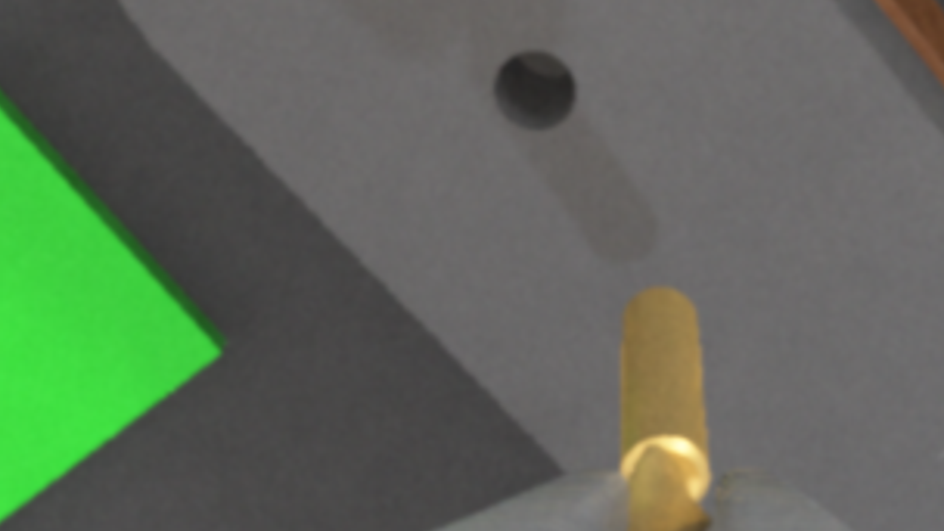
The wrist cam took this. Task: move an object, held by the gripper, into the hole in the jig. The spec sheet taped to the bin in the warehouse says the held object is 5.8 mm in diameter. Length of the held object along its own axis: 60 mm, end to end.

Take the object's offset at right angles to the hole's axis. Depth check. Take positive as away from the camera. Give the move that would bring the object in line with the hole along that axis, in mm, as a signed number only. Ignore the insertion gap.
-13
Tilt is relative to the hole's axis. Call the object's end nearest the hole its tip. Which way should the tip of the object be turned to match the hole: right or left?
Right
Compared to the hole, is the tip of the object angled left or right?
Left.
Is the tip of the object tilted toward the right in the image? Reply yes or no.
no
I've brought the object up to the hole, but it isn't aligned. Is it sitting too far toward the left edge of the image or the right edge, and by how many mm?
The right edge, 12 mm
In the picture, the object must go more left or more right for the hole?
More left
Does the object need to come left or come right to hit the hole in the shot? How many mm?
Left, 12 mm
